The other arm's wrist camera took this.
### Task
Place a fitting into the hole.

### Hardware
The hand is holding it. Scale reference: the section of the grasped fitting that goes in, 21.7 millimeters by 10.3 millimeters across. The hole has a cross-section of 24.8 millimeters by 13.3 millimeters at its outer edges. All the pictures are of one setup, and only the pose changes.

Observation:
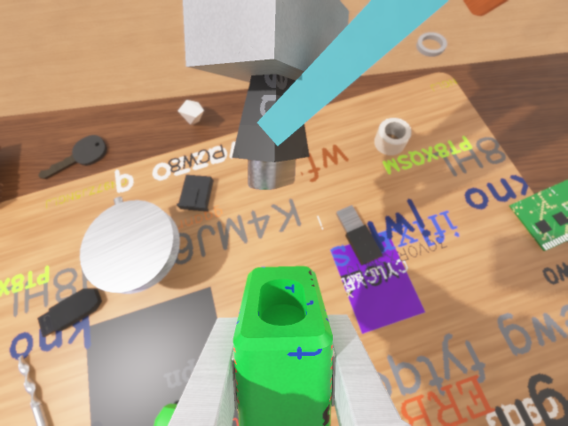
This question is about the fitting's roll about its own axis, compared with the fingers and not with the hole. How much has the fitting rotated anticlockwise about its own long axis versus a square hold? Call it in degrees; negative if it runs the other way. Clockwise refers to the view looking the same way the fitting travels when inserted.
-31
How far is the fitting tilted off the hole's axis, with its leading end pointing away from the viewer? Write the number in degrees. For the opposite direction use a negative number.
2
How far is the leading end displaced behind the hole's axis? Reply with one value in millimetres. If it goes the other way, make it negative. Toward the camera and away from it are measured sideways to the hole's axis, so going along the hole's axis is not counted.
25.6

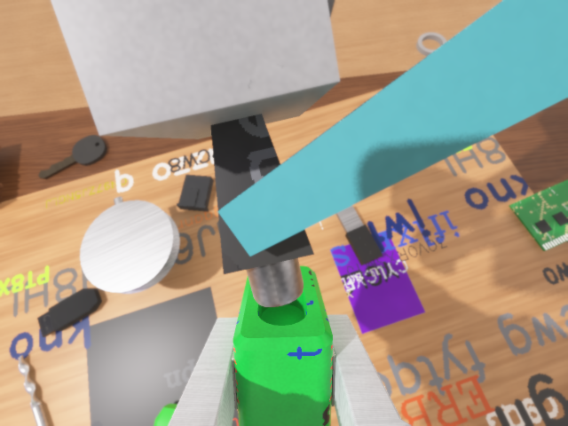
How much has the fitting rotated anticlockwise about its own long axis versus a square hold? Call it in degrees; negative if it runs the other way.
7
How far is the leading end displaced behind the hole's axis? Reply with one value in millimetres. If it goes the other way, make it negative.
-16.9

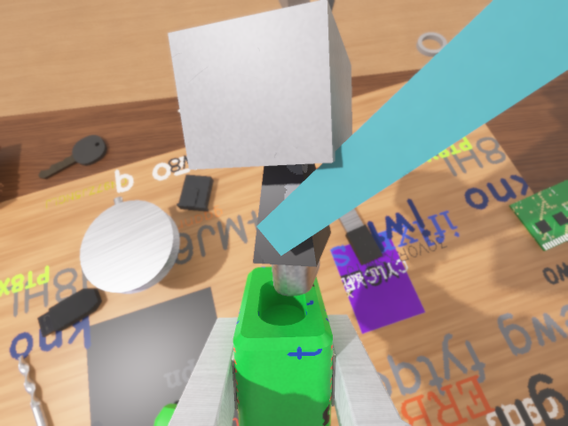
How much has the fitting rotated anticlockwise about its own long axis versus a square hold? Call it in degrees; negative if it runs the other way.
0
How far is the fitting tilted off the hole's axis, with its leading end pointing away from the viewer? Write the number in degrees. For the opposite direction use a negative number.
0
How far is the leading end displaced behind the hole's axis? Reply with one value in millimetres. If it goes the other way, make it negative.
0.8

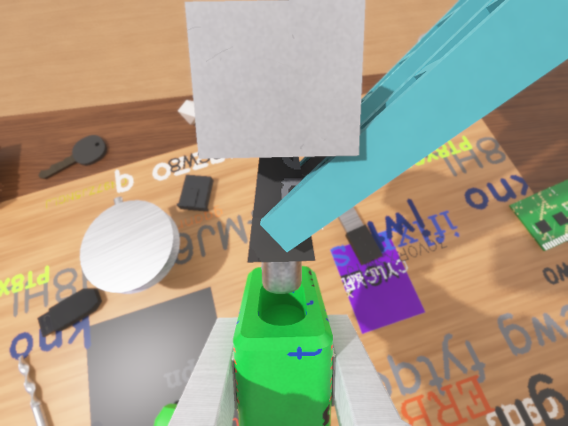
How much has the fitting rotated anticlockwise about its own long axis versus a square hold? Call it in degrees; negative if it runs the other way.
0
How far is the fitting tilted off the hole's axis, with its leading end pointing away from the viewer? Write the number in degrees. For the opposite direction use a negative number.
0
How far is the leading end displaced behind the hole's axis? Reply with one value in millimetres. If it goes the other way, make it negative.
0.0

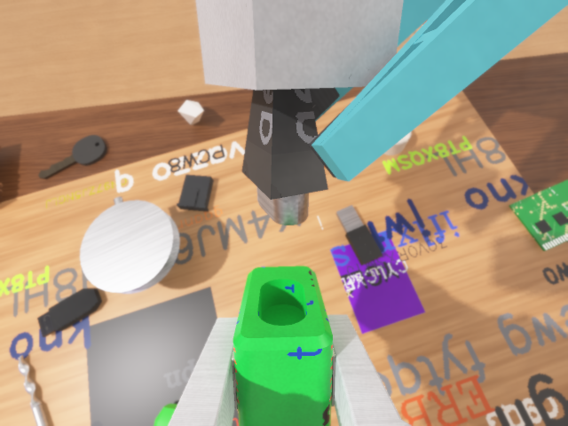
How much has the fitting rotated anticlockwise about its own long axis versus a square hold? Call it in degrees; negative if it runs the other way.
2
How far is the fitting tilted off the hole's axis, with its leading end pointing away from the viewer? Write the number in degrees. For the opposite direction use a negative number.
11
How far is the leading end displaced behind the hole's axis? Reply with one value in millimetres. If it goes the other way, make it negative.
8.5

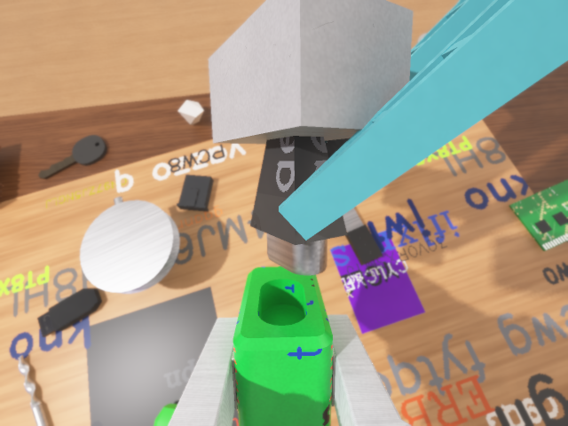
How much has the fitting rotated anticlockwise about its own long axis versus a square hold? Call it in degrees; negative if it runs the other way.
30
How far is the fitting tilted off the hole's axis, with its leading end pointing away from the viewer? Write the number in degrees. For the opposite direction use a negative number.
-4
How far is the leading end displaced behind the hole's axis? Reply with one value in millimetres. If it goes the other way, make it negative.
1.0

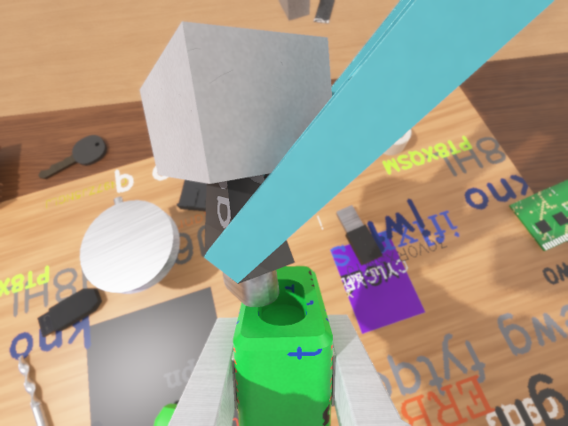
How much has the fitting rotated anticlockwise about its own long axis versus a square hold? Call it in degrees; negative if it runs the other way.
32
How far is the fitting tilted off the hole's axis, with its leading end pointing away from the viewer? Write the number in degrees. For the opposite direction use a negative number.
-1
